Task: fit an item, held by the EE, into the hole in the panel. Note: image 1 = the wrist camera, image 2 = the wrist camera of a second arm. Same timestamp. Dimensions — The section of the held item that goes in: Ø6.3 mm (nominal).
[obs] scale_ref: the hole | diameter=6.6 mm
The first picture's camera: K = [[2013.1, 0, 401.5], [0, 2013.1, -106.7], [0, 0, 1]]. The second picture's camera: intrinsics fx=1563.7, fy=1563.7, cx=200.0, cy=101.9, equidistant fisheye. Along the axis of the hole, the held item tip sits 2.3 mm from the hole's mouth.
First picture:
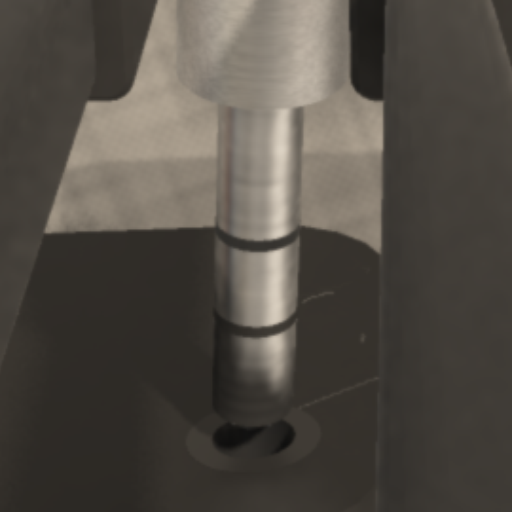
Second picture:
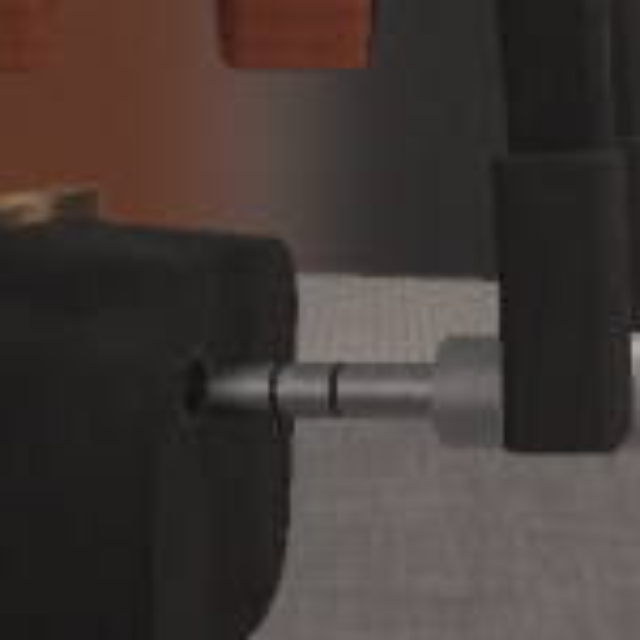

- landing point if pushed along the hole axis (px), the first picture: (254, 438)
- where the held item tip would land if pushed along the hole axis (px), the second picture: (194, 386)

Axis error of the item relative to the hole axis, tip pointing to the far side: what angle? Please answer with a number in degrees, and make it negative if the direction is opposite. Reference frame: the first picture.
+7
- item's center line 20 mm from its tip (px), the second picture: (367, 391)
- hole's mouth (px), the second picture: (195, 386)
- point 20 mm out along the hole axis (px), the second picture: (354, 406)
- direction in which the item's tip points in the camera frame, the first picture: [-0.05, 0.93, 0.37]
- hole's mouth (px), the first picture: (253, 437)
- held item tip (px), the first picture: (252, 412)
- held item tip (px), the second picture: (212, 388)
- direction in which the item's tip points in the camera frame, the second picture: [-0.88, 0.07, 0.48]

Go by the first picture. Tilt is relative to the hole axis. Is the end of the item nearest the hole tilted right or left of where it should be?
left

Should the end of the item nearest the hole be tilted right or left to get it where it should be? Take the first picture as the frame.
right
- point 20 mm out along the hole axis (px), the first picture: (238, 202)
